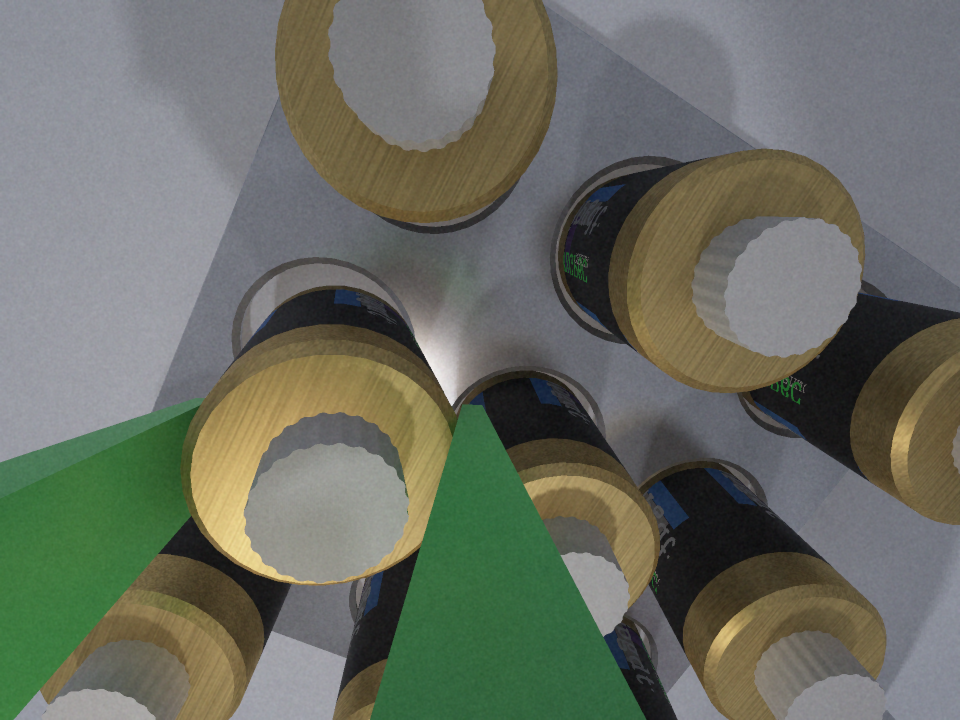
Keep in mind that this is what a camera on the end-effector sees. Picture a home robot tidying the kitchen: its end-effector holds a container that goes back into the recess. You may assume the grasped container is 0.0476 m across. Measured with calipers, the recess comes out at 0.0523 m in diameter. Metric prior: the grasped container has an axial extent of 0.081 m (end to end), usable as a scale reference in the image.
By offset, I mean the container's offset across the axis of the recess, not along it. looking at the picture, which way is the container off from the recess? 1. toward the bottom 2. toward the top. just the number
1
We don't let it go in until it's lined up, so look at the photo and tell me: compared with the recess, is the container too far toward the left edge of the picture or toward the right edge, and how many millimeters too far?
Toward the right edge, 5.0 mm
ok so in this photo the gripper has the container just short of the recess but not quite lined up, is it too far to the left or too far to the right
too far to the right
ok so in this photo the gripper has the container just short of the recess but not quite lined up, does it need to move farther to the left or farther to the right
farther to the left
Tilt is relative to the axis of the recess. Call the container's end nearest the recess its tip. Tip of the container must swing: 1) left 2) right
2
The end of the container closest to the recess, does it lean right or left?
It leans left.
